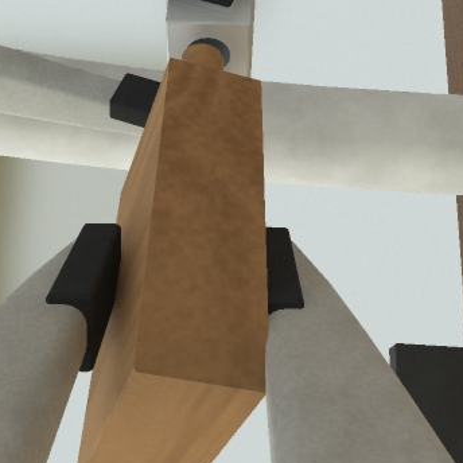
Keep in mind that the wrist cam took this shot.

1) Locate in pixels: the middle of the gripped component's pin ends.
x=190, y=88
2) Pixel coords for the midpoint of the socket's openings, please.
x=207, y=87
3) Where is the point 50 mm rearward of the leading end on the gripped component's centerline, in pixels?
x=173, y=293
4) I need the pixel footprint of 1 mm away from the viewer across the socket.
3.3
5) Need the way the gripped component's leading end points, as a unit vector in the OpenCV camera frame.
[0.00, -0.65, 0.76]
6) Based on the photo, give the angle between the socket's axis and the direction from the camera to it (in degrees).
43 deg
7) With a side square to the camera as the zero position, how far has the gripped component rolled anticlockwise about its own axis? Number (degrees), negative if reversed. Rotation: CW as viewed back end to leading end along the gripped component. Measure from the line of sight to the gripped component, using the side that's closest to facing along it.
-13
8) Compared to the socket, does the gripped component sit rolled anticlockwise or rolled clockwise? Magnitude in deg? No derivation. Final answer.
Clockwise, 17 deg
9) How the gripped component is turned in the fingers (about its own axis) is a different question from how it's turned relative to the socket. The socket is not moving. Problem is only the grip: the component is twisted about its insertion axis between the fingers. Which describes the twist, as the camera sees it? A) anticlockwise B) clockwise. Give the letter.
B
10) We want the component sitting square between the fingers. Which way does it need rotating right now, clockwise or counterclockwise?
It needs rotating counterclockwise, by 17°.
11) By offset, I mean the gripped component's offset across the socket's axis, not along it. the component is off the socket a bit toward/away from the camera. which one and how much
toward, 1 mm
